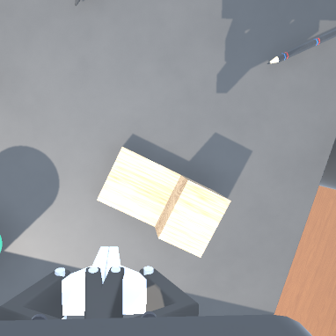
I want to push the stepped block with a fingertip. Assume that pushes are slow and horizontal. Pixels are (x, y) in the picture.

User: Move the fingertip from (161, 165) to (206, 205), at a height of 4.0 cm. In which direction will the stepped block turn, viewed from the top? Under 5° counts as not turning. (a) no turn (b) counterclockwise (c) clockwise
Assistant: c
